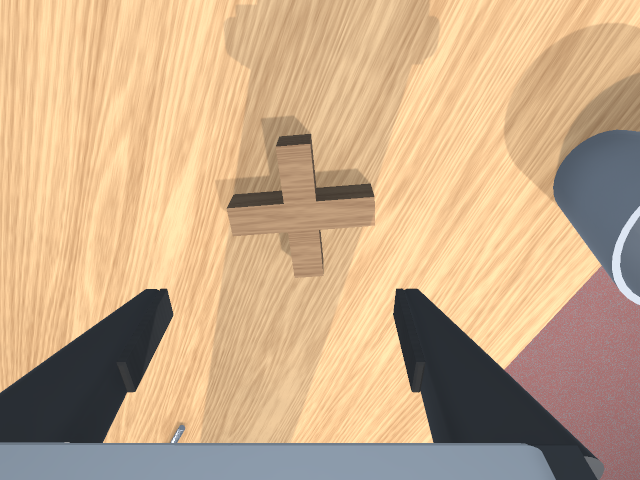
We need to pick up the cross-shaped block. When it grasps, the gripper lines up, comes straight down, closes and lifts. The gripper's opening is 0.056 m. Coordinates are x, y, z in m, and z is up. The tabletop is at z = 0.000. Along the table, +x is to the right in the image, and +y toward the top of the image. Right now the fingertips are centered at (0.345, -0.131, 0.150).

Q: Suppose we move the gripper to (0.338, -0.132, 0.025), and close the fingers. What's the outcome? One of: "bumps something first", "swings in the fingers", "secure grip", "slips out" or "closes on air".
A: closes on air

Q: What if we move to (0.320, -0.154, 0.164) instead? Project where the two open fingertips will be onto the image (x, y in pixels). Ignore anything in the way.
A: (70, 410) and (296, 410)

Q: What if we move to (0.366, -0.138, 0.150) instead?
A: (256, 322) and (472, 322)

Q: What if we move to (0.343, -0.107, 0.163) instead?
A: (115, 244) and (410, 244)

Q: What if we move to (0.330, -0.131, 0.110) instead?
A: (166, 227) and (331, 226)
